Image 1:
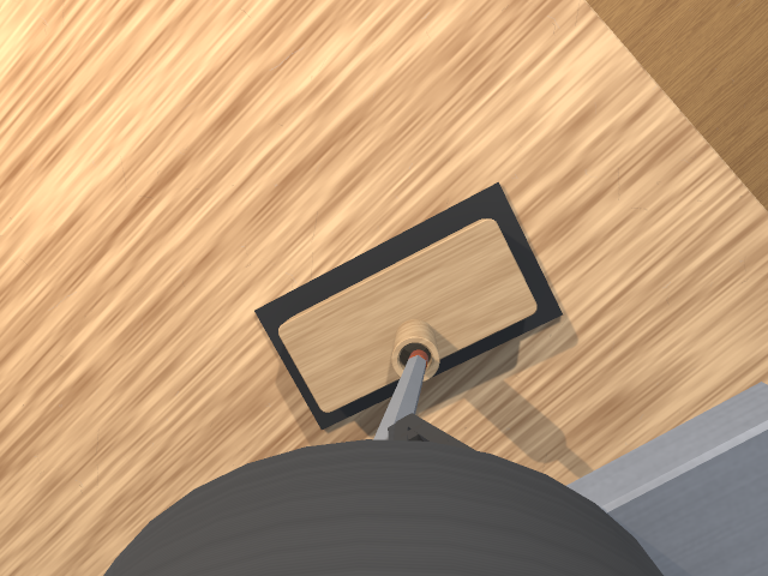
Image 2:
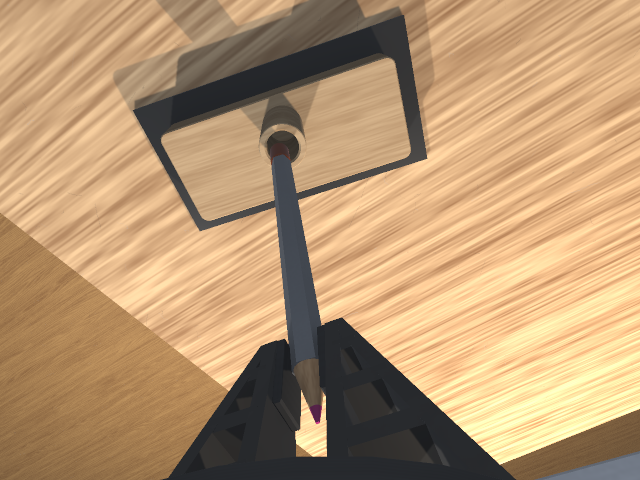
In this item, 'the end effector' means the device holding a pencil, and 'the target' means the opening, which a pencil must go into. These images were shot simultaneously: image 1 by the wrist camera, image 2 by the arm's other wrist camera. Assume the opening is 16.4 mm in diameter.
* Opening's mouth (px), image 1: [415, 360]
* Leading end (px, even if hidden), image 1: [419, 358]
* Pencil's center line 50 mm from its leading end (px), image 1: [410, 384]
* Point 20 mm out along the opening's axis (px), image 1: [415, 373]
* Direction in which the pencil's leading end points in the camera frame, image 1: [0.14, -0.04, 0.99]
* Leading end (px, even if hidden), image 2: [279, 151]
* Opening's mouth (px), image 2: [282, 147]
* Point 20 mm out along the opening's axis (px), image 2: [282, 160]
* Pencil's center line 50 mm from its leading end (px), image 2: [286, 204]
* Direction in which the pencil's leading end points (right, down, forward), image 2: [-0.14, -0.60, 0.79]
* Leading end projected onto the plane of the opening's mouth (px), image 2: [279, 149]
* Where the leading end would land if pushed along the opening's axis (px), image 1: [418, 357]
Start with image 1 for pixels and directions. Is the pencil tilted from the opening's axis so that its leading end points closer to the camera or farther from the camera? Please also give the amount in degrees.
Farther, 6°
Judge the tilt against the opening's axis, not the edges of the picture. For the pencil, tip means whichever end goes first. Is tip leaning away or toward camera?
away
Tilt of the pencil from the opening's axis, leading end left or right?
Right
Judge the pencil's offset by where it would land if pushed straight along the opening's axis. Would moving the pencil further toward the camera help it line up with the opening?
No
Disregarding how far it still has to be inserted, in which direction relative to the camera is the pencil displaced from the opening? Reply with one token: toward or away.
toward
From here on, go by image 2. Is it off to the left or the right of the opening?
left
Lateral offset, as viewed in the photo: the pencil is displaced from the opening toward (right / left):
Left
